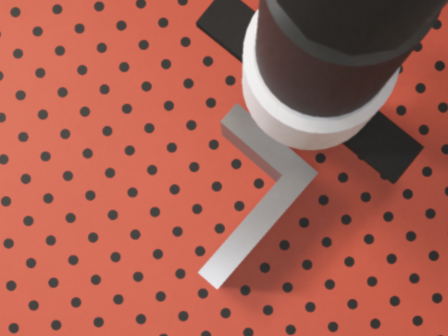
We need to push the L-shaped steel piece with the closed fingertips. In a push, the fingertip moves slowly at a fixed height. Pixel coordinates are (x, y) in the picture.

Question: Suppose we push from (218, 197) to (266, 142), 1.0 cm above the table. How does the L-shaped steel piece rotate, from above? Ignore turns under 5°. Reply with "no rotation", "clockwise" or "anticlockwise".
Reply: clockwise
